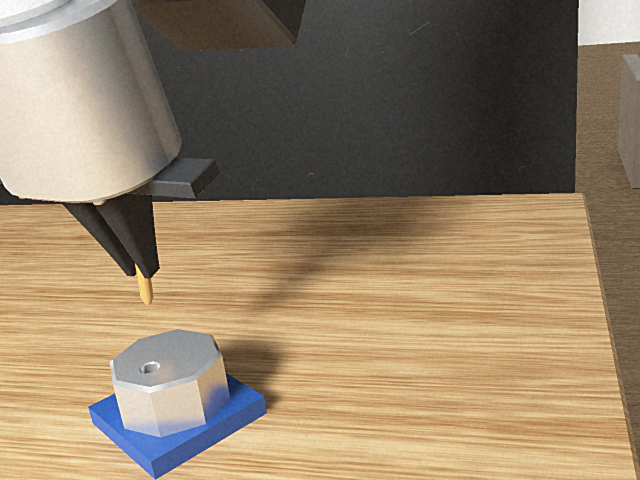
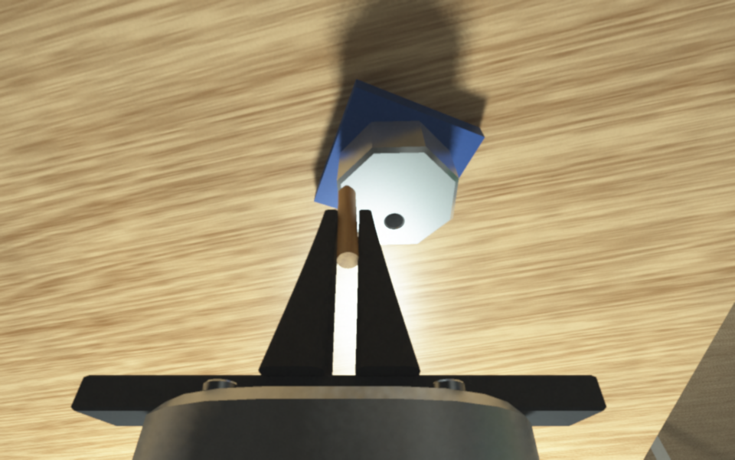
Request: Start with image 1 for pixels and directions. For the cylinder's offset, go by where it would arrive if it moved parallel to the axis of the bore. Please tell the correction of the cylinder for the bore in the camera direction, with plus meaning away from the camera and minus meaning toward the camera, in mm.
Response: -26.6 mm
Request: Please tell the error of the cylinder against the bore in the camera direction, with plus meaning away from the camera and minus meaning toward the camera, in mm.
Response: +26.6 mm
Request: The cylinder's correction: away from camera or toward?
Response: Toward the camera.
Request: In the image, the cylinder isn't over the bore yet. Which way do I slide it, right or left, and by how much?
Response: Left, 4.9 mm
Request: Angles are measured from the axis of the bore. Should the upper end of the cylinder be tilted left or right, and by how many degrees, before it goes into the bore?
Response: Left, 3 degrees
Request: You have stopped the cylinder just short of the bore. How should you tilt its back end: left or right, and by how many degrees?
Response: Left, 3°
